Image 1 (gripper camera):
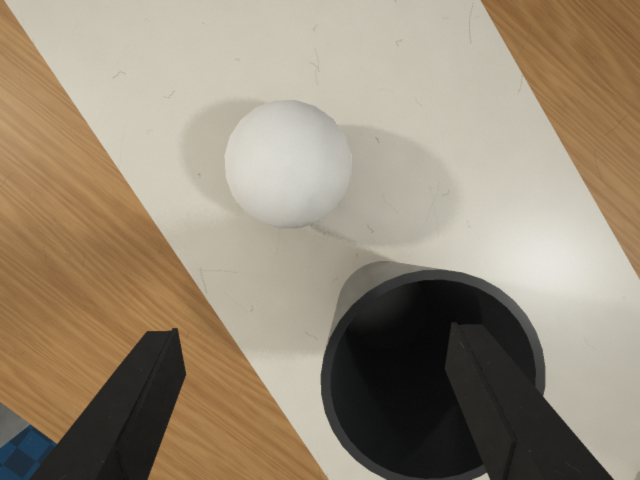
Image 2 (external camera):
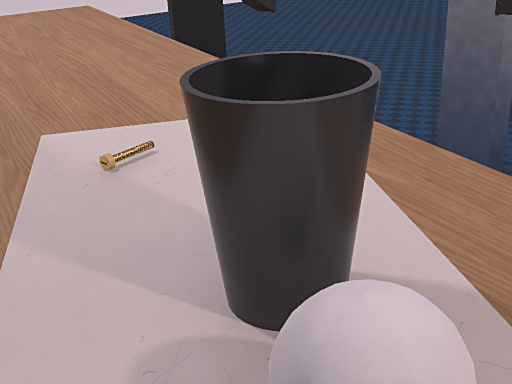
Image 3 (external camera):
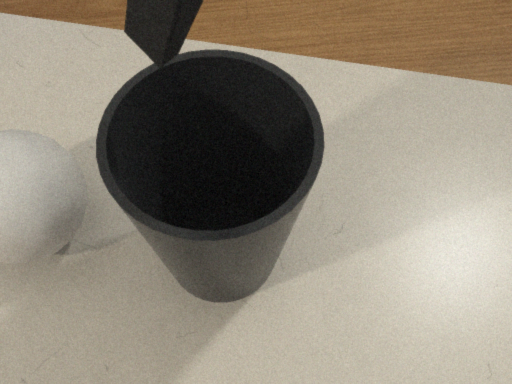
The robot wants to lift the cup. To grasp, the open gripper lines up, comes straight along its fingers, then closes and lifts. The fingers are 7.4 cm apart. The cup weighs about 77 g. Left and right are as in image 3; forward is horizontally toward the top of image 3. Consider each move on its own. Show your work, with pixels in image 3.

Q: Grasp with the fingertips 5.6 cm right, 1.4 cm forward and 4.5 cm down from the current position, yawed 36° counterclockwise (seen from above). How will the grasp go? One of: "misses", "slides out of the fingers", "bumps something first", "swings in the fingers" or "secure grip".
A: Open fingertips: (230, 254) and (252, 85)
Their height above the table: 9.0 cm
Way in: a finger hits the cup at (259, 58).
Answer: bumps something first

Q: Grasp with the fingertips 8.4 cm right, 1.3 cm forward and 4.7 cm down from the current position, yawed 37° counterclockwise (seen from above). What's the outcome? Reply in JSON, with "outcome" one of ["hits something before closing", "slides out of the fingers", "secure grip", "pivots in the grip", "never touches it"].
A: Open fingertips: (313, 260) and (317, 90)
Their height above the table: 8.9 cm
Way in: clear.
The fingers overlap it by 1.7 cm from their tips.
They meet a corner or a slope.
That's too steep for friction to hold.
Answer: {"outcome": "slides out of the fingers"}
